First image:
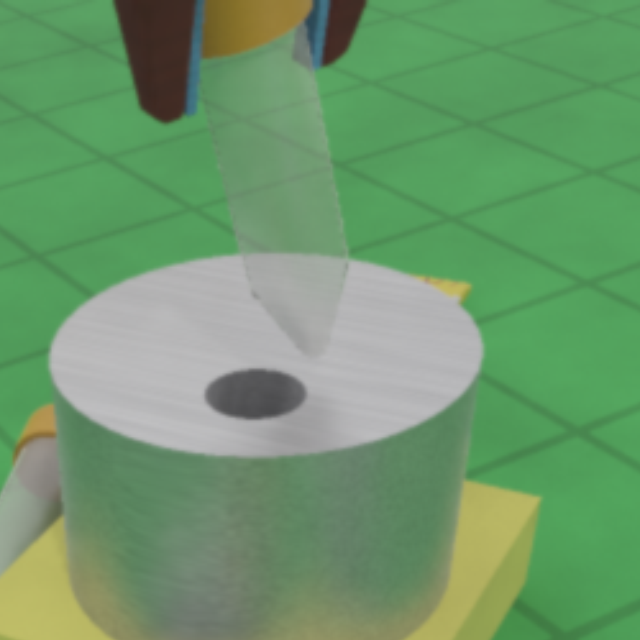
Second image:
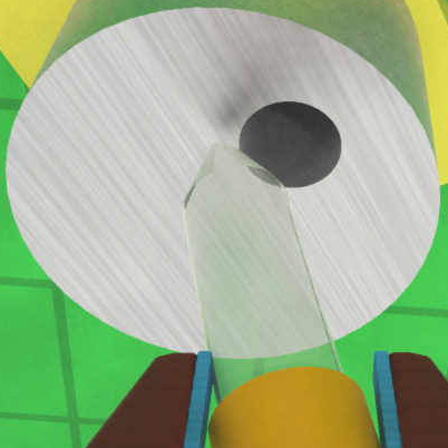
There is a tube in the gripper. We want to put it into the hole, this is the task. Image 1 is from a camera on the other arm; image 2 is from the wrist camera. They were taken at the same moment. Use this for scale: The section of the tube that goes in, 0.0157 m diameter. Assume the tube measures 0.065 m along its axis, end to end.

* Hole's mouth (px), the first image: [255, 393]
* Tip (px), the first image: [315, 350]
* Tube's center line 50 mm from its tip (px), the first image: [248, 44]
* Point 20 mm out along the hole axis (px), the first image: [258, 276]
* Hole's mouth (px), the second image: [290, 146]
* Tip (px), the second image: [221, 150]
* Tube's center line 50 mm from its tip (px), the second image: [283, 400]
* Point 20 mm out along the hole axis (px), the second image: [284, 221]
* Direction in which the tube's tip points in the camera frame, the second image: [-0.22, -0.66, 0.71]
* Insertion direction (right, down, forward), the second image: [0.02, -0.63, 0.78]
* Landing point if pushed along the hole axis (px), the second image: [224, 134]
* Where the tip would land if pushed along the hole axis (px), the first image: [313, 377]
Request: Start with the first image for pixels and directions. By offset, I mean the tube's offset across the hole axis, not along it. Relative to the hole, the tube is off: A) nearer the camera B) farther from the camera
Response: B
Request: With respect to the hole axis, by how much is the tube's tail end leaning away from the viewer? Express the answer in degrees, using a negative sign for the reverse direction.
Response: -6
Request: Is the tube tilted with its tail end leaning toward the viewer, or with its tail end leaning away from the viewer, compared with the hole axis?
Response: Toward
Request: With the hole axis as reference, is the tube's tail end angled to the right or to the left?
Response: Left
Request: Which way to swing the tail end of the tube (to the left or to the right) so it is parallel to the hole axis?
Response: Right
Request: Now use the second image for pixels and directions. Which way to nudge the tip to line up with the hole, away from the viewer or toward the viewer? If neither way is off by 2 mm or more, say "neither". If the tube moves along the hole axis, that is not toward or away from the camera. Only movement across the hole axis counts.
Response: neither
